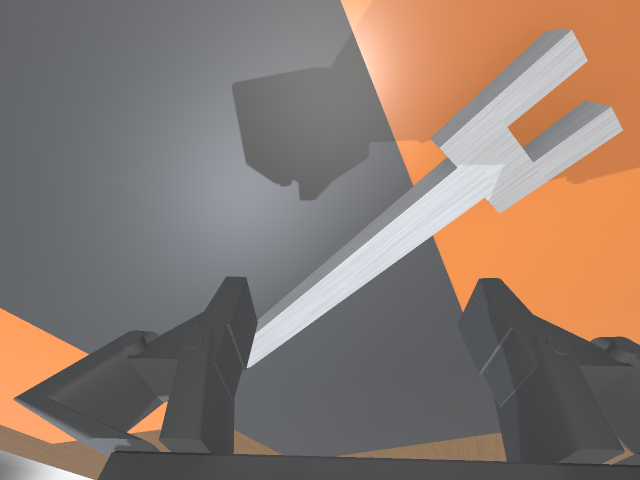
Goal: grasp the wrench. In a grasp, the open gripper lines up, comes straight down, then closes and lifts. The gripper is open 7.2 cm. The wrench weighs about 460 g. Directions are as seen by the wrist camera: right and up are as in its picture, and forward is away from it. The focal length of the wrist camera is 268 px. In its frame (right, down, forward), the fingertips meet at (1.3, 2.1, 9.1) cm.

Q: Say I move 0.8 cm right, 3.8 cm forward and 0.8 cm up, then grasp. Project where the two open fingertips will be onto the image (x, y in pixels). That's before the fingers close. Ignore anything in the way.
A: (290, 267) and (440, 268)

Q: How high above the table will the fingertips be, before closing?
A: 1.6 cm

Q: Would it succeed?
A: No

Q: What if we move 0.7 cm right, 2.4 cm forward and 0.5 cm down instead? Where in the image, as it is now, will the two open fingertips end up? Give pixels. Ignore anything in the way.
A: (281, 300) and (451, 302)

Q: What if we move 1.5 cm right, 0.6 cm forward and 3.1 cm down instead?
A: (299, 384) and (501, 388)

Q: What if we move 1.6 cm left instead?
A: (205, 301) and (418, 303)

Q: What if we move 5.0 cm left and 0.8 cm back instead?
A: (86, 307) and (318, 309)

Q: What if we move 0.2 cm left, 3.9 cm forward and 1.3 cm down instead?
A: (269, 309) and (419, 310)
